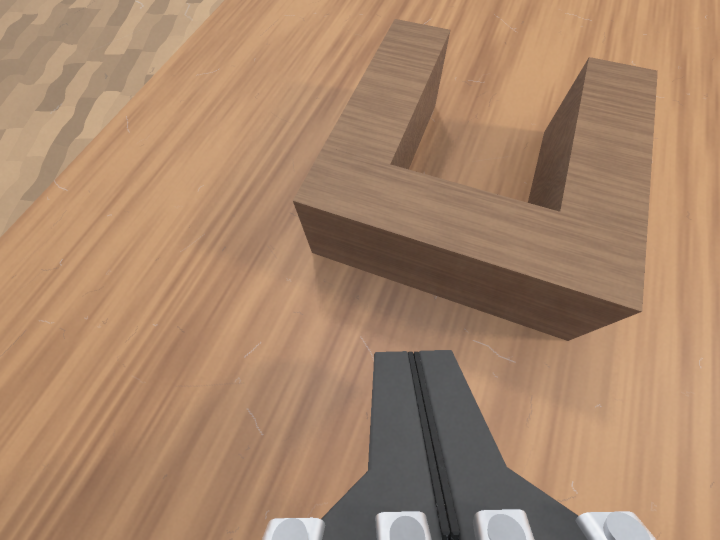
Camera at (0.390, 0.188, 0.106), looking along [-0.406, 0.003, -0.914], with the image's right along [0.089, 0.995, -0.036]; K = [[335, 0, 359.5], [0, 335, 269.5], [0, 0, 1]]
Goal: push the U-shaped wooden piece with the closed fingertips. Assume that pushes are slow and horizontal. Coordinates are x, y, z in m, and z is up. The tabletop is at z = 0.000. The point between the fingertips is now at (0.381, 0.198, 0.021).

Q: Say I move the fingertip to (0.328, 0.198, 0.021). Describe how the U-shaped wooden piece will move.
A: It slides, and turns clockwise by about 20° (seen from above).
